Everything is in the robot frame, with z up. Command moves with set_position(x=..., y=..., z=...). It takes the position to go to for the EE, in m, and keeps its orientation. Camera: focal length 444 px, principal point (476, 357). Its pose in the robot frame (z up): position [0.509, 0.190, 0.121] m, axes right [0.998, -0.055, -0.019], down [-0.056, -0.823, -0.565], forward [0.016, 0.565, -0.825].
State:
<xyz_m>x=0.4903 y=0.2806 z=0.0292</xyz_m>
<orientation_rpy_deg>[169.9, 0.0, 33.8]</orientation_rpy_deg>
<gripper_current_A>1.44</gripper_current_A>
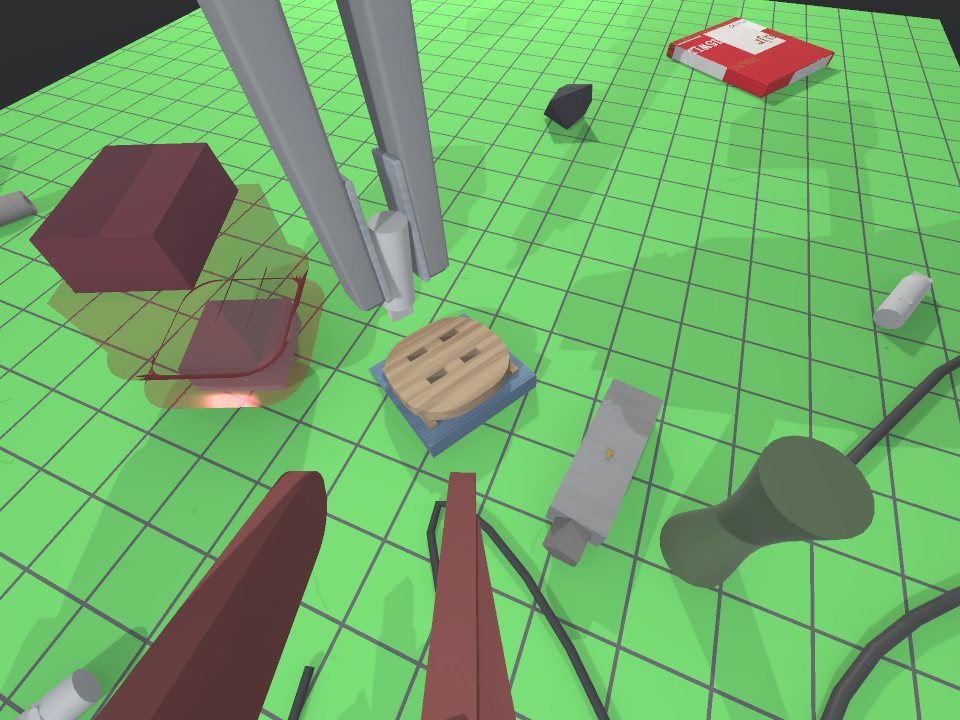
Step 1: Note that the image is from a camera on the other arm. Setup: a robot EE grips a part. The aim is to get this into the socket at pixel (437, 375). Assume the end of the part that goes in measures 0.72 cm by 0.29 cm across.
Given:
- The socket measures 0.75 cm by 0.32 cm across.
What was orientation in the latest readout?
[169.9, 0.0, 33.8]

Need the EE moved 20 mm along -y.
set_position(x=0.4903, y=0.2606, z=0.0292)

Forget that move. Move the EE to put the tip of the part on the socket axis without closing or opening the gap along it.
set_position(x=0.4960, y=0.2804, z=0.0298)
